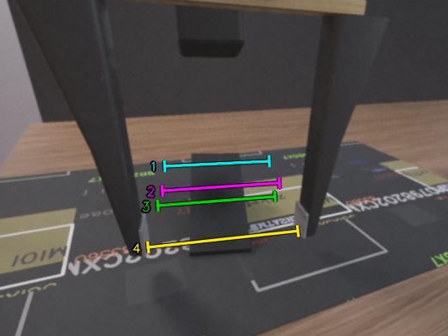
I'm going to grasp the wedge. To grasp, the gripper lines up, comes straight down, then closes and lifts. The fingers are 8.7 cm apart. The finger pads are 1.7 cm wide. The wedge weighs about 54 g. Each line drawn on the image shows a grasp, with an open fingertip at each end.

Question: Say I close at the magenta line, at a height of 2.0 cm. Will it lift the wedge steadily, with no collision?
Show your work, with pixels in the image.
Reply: Open fingertips: [162, 190] and [279, 182]
Way in: clear.
The fingers overlap it by 1.2 cm from their tips.
Width at the pads: 3.7 cm
Once gripped, the pads press on it head-on.
Weight: about 54 g
Center of mass: [217, 197], 0.4 cm horizontally from the middle of where it's gripped
The pads can hold that.
Answer: Yes.
